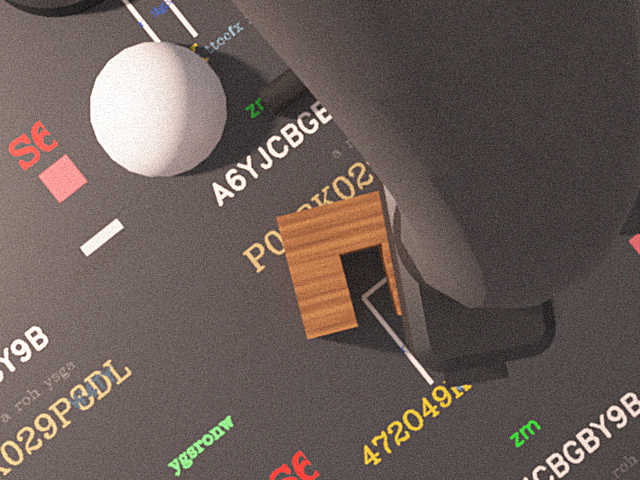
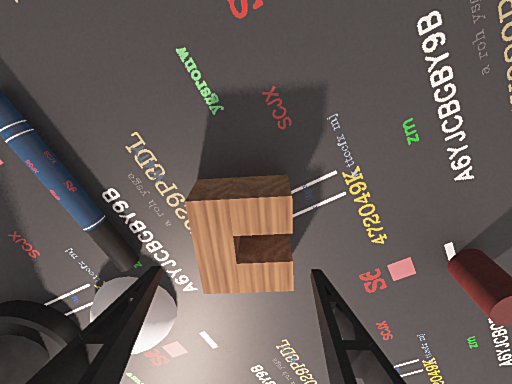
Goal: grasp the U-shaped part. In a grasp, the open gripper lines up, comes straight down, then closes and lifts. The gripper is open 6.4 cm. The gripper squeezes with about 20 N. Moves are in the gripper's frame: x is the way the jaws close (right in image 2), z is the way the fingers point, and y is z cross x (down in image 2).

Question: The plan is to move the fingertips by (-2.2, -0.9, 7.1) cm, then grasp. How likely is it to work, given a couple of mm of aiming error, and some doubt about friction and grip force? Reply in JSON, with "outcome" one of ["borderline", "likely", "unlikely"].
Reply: {"outcome": "unlikely"}

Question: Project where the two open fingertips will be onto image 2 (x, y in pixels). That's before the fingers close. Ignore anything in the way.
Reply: (163, 183) and (260, 184)

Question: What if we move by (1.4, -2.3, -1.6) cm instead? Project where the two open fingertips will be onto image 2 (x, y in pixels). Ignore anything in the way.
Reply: (176, 251) and (365, 255)

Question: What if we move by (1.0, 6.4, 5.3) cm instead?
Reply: (213, 288) and (304, 290)

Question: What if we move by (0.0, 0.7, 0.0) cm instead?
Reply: (164, 282) and (309, 285)

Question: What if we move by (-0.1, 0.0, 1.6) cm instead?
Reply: (170, 247) and (302, 249)

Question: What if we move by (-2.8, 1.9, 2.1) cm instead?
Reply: (128, 269) and (248, 272)

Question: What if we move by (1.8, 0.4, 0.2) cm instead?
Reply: (205, 274) and (350, 277)

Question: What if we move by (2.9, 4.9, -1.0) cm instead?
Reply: (231, 365) and (367, 369)
